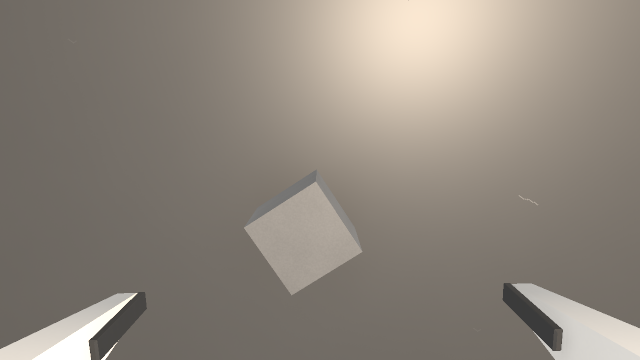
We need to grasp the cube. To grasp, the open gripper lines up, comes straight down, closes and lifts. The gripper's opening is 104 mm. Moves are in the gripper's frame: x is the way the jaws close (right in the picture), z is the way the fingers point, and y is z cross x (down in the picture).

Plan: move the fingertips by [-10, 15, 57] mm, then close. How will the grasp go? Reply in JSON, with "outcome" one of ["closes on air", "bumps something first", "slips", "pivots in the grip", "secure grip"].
{"outcome": "slips"}
